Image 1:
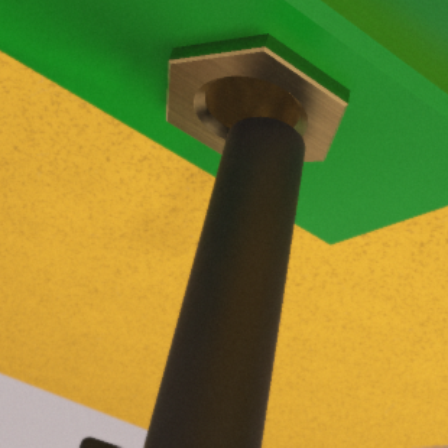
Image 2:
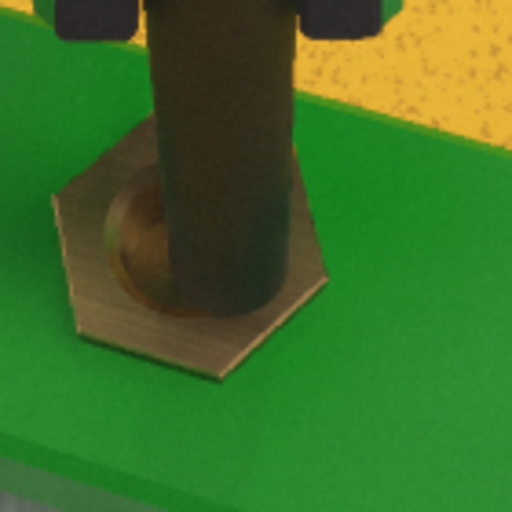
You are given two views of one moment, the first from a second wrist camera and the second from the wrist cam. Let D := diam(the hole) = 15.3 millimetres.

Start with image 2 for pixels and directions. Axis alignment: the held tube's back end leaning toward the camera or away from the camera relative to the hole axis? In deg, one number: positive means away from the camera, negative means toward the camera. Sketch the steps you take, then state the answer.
If it were straight, the held tube would be seen about 18° from end-on
It's seen about 26° from end-on
Its back end leans 26 - 18 = 8° away from the camera, so its tip points toward the camera
Answer: 8
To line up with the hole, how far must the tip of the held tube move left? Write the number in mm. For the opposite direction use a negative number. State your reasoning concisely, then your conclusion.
Tip at (229, 260), hole at (188, 234)
Gap along the axis ≈ 1.9 mm
Pushed straight in, it lands at (229, 265)
Its miss has a component of 39.8 px right
Scale that way ≈ 9.37 px/mm
Offset = 39.8 / 9.37 = 4.2 mm
Answer: 4.2
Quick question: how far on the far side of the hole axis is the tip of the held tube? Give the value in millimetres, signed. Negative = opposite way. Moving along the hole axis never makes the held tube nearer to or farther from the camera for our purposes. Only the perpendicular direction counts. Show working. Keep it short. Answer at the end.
Image 2: tip at (229, 260), hole at (188, 234)
Image 1: tip at (265, 145), hole at (249, 114)
Let g be the gap along the axis, d the offset away from image 2's camera, and s the offset to the right in image 2
s ≈ 4.2 mm
In image 2 it looks -3.0 mm out along the axis: 0.33 g + 0.94 d - 0.03 s = -3.0
In image 1 it looks 4.0 mm out along the axis: 0.81 g - 0.58 d + 0.09 s = 4.0
Solving: g = 1.8 mm, d = -3.7 mm
Answer: -3.7
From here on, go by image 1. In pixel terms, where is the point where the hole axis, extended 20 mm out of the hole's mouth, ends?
(220, 227)
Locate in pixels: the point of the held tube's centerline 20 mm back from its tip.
(243, 250)
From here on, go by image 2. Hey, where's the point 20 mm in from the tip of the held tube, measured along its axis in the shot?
(226, 166)
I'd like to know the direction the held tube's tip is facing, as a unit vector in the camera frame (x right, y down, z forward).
[0.03, 0.60, 0.80]
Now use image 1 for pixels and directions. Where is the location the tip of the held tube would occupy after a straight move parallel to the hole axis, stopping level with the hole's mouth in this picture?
(267, 135)
